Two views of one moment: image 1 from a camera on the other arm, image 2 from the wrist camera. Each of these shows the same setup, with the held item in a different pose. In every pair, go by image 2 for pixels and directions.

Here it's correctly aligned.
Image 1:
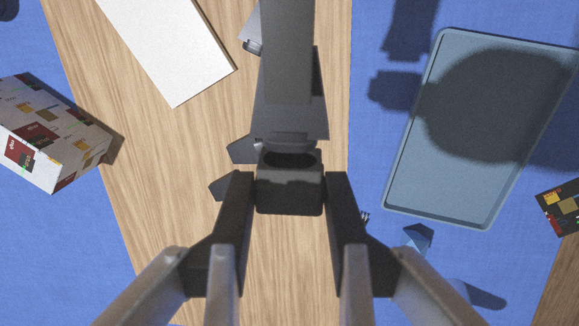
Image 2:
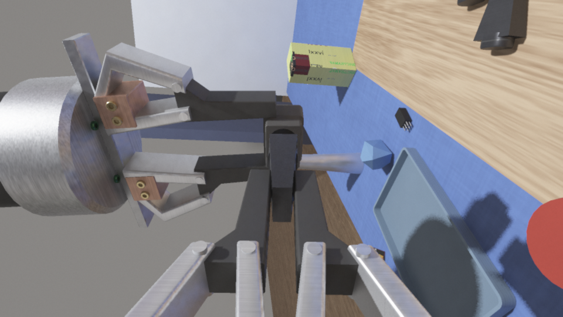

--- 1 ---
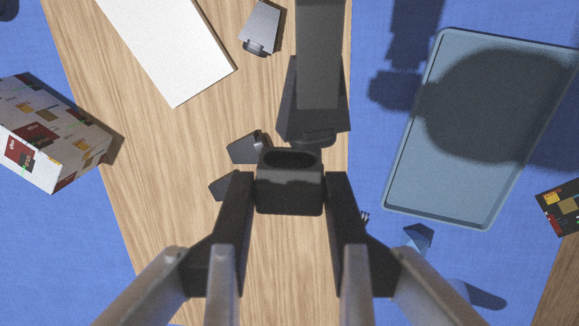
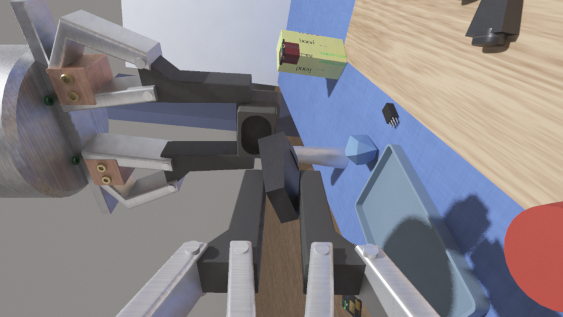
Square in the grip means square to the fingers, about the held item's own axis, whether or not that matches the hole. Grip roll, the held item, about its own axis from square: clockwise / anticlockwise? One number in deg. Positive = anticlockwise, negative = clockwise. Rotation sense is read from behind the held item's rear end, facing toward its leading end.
20
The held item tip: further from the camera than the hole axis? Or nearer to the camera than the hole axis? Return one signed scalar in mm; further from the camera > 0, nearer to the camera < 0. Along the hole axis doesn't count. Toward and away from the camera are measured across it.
9
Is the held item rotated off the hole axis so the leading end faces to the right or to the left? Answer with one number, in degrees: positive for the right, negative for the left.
-1
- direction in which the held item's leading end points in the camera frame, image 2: [-0.01, -0.57, 0.82]
